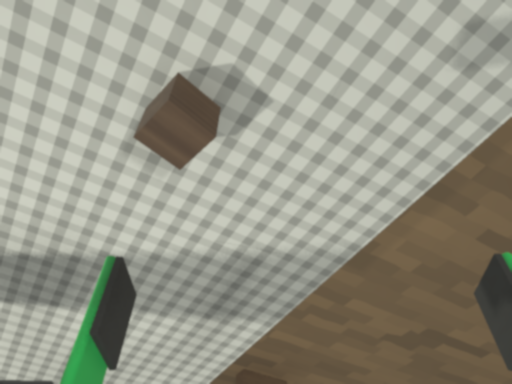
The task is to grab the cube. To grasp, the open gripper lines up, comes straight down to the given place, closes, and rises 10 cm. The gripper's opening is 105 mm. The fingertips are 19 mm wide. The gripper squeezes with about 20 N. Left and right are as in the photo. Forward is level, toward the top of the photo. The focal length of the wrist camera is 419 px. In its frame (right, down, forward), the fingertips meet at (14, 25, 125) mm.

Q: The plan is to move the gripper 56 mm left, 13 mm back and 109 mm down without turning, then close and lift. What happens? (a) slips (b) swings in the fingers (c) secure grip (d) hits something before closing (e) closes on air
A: c

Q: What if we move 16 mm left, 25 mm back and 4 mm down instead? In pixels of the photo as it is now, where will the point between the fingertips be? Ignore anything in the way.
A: (251, 308)

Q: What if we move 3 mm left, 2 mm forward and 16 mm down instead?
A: (291, 230)

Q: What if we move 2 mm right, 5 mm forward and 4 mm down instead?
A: (311, 253)

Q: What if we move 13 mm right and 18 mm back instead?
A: (340, 310)
